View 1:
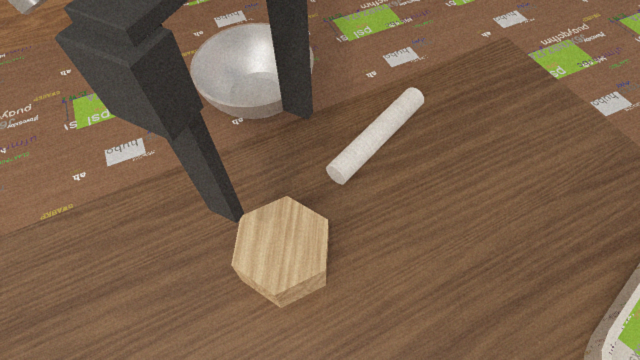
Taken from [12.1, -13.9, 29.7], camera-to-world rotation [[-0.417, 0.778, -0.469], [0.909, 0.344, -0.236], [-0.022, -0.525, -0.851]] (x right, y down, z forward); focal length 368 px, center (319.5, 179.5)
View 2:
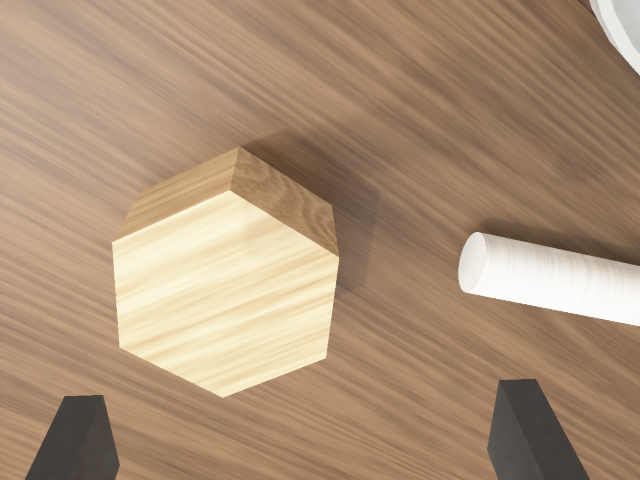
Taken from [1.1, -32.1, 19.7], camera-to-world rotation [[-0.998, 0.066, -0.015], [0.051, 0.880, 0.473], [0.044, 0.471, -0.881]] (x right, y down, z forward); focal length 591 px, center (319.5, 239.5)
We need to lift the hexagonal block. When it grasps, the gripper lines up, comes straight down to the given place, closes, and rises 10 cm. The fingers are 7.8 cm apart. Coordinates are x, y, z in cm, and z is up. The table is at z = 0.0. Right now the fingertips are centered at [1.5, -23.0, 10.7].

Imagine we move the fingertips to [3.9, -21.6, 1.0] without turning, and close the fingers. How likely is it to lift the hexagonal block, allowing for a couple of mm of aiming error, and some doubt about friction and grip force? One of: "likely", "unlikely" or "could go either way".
likely

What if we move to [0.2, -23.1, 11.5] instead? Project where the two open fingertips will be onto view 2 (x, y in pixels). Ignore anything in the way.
[170, 450] and [571, 434]

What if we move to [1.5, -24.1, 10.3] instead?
[106, 374] and [490, 360]
